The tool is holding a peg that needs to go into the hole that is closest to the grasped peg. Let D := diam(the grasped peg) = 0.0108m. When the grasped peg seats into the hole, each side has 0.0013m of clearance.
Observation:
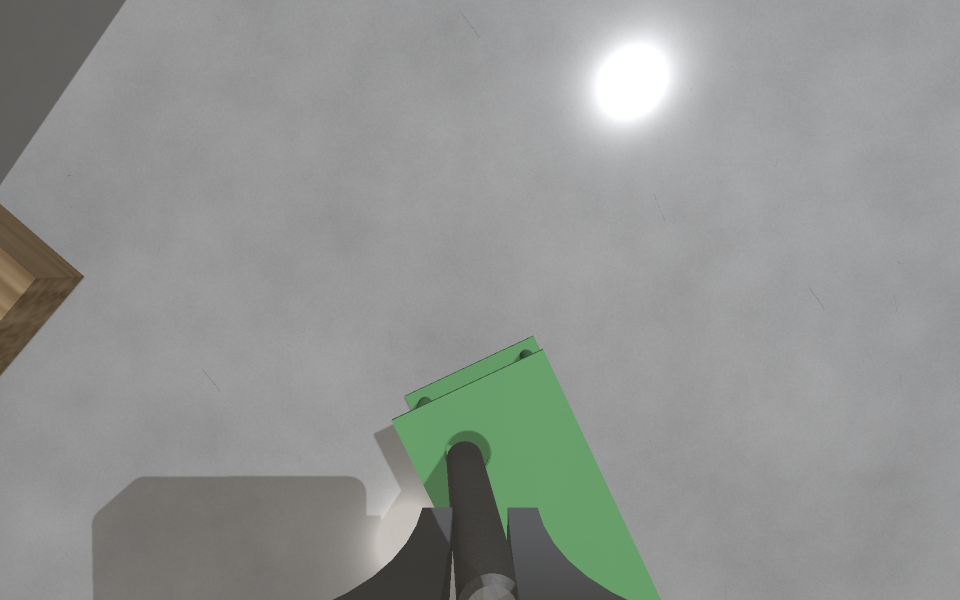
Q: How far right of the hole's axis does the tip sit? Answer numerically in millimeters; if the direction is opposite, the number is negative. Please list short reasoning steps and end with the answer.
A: Tip at (464, 457), hole at (467, 453)
Gap along the axis ≈ 2.6 mm
Pushed straight in, it lands at (464, 454)
Its miss has a component of 3.1 px left
Scale that way ≈ 3.26 px/mm
Offset = 3.1 / 3.26 = 1.0 mm
Answer: -1.0

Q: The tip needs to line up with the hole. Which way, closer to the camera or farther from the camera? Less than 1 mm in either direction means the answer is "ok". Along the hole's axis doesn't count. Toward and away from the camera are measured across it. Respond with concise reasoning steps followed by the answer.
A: Tip at (464, 457), hole at (467, 453)
Gap along the axis ≈ 2.6 mm
Pushed straight in, it lands at (464, 454)
Its miss has a component of 1.7 px farther from the camera
Scale that way ≈ 3.18 px/mm
Offset = 1.7 / 3.18 = 0.5 mm
Answer: ok

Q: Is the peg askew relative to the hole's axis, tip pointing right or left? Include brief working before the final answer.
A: Tip at (464, 457)
50 mm back along its center line: (478, 536)
If it were straight, that would be at (456, 550)
The difference has a component of 20.5 px right
At about 4.86 px/mm, that's 20.5 / 4.86 = 4.2 mm
Its tail end leans asin(4.2 / 50) = 5° that way, so its tip points left
Answer: left

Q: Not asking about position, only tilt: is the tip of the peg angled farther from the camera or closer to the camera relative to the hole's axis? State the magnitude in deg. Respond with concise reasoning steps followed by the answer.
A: Tip at (464, 457)
50 mm back along its center line: (478, 536)
If it were straight, that would be at (456, 550)
The difference has a component of 14.8 px closer to the camera
At about 4.68 px/mm, that's 14.8 / 4.68 = 3.2 mm
Its tail end leans asin(3.2 / 50) = 4° that way, so its tip points farther from the camera
Answer: farther, 4 degrees
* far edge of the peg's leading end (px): (463, 471)
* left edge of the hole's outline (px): (446, 451)
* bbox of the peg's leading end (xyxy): [450, 444, 478, 471]
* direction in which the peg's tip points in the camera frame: [-0.09, -0.02, 1.00]
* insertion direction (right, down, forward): [0.00, -0.07, 1.00]
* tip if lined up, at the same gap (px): (467, 456)
